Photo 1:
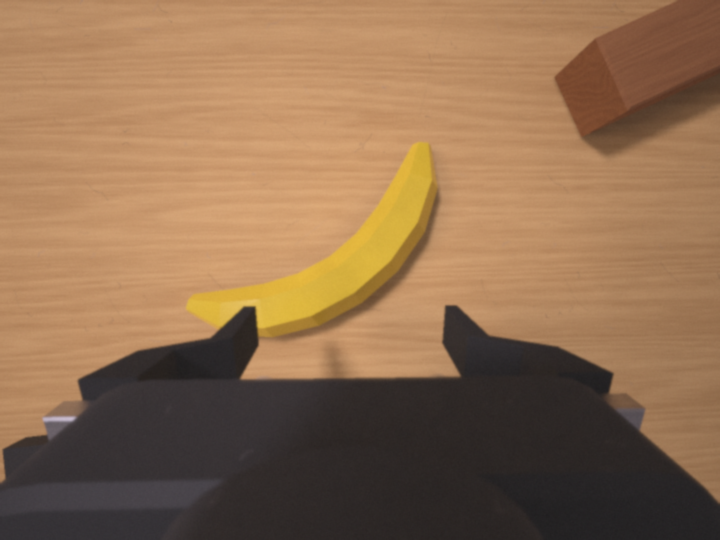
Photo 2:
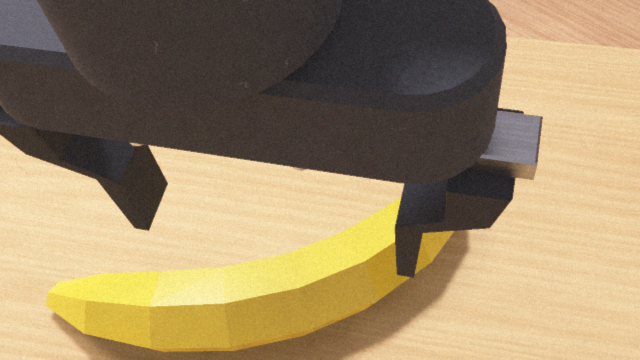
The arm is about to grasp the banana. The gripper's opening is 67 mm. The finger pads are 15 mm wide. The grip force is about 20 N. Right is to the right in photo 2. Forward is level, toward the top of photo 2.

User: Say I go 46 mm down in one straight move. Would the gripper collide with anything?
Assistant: Yes
